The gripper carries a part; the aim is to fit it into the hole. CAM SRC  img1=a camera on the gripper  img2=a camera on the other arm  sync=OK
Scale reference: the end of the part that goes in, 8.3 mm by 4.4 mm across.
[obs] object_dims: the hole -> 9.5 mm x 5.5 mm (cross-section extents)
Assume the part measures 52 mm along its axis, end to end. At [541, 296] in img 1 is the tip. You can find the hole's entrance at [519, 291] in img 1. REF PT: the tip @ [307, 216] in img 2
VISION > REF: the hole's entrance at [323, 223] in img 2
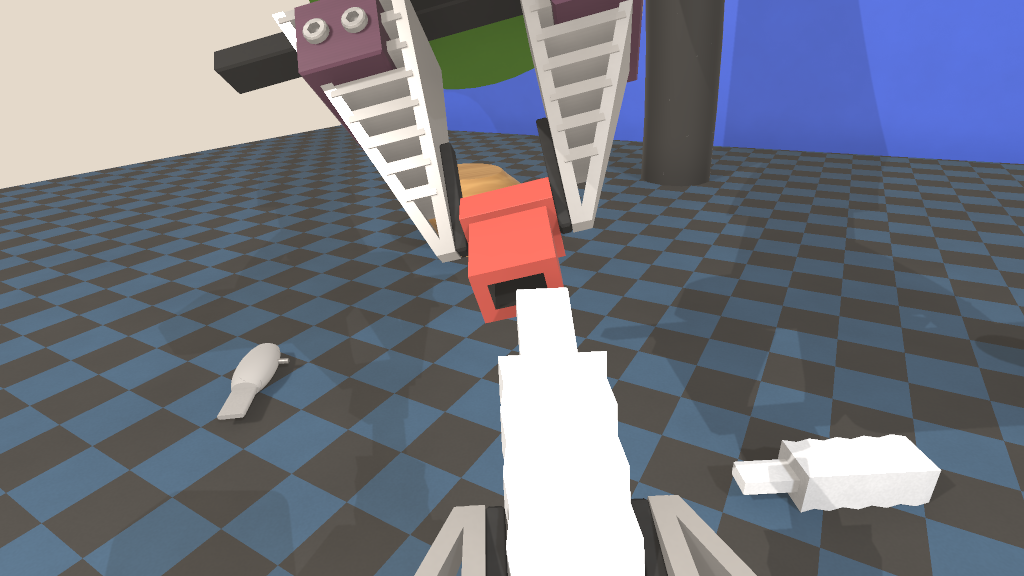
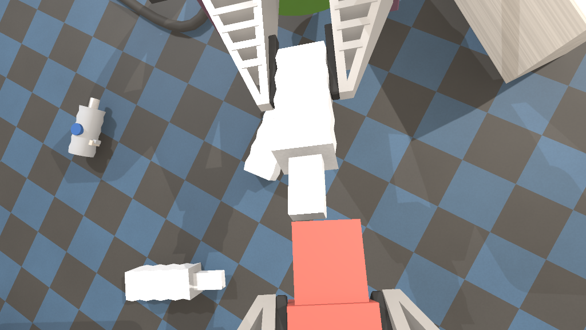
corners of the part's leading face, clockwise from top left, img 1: [517, 289], [566, 287], [564, 303], [517, 305]

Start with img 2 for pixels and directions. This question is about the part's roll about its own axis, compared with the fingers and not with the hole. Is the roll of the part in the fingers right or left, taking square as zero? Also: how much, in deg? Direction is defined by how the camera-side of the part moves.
0°

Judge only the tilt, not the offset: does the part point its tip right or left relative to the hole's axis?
left

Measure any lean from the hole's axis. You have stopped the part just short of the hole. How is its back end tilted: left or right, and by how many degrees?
Right, 2°
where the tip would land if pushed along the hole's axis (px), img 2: [308, 224]
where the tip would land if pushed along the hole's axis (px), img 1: [540, 289]
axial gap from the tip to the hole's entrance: 1.8 mm
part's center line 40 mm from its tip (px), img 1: [571, 562]
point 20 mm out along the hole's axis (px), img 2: [317, 142]

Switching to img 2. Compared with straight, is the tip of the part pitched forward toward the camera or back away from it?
The tip is pitched forward toward the camera.

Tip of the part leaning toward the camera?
Yes
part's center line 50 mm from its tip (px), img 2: [304, 63]
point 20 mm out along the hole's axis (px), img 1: [527, 382]

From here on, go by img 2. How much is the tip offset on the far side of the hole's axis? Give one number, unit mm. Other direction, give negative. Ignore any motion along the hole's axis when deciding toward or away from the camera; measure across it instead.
0.3

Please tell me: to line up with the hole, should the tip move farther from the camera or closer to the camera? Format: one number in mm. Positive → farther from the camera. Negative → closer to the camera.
-0.3

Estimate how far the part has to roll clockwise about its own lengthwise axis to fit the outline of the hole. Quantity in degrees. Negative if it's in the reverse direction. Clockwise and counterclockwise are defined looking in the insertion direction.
-13

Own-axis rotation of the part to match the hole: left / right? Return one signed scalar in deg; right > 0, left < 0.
13

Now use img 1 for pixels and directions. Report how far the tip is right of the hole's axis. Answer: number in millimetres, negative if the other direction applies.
3.6

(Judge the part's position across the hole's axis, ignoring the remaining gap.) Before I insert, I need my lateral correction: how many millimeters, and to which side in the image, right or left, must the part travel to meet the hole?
3.6 mm, left
